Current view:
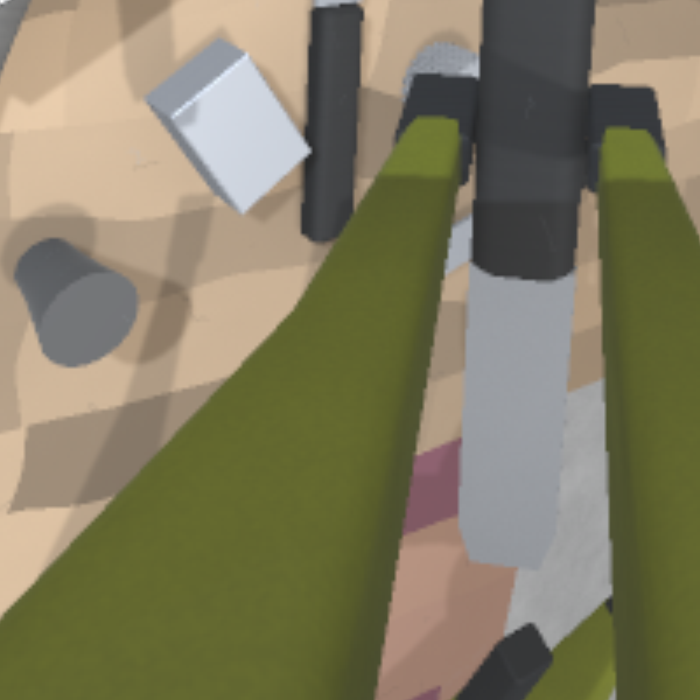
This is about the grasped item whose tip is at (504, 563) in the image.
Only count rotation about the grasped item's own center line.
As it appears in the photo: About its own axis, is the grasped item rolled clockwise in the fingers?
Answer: yes
